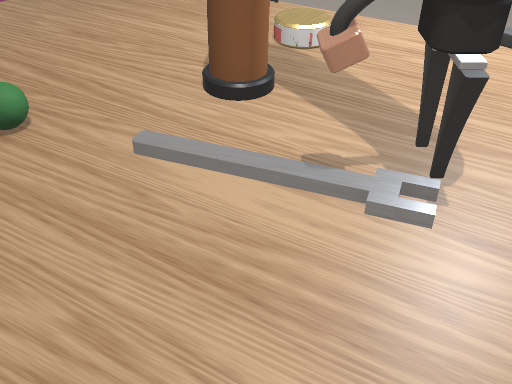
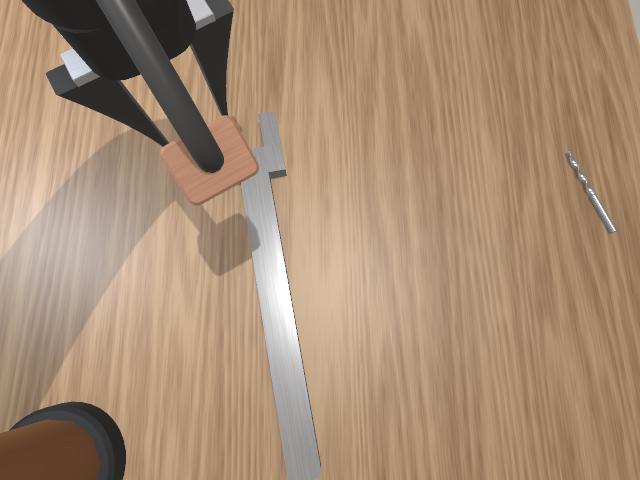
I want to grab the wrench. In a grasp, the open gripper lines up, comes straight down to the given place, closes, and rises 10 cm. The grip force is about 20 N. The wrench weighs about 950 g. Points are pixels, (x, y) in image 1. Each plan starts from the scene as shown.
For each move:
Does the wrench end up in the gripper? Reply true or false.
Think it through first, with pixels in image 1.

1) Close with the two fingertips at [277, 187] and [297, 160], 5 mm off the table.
Way in: clear.
The fingers overlap it by 10 mm from their tips.
Width at the pads: 25 mm
Once gripped, the pads press on it head-on.
Weight: about 950 g
Center of mass: [288, 172], 1 mm horizontally from the middle of where it's gripped
The pads can hold that.
Answer: true

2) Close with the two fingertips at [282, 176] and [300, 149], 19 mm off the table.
Way in: clear.
Between the pads: nothing. They close 5 mm short of it.
Answer: false

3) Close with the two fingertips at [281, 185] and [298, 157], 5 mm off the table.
Way in: clear.
The fingers overlap it by 9 mm from their tips.
Width at the pads: 25 mm
Once gripped, the pads press on it head-on.
Weight: about 950 g
Center of mass: [288, 172], 1 mm horizontally from the middle of where it's gripped
The pads can hold that.
Answer: true
